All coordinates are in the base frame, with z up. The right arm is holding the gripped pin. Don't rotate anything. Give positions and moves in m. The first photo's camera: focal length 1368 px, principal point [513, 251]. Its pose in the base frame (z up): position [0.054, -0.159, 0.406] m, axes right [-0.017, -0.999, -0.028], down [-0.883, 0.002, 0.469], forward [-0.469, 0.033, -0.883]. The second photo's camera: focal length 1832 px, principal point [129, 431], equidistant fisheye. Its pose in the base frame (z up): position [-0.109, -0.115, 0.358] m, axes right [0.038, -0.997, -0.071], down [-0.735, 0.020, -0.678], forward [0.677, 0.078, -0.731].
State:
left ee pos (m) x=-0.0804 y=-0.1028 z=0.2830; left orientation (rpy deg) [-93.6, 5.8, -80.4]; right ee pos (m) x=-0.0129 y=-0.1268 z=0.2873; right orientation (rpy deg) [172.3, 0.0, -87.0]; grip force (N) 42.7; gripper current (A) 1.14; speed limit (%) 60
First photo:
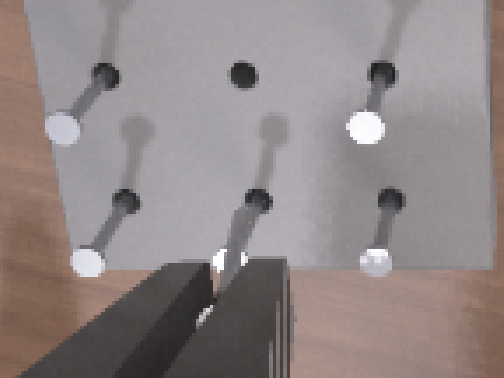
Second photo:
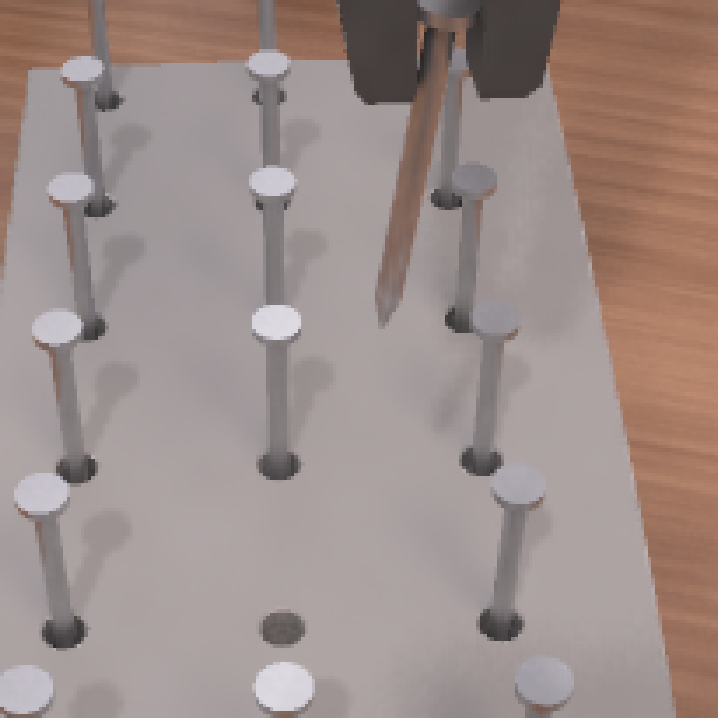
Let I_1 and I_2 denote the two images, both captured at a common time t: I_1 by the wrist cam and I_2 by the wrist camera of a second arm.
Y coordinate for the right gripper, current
-0.1268

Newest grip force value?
42.7 N

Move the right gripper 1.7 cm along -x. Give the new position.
x=-0.0299 y=-0.1268 z=0.2873

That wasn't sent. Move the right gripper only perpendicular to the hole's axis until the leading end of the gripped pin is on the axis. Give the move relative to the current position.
x=0.0016 y=0.0075 z=0.0000
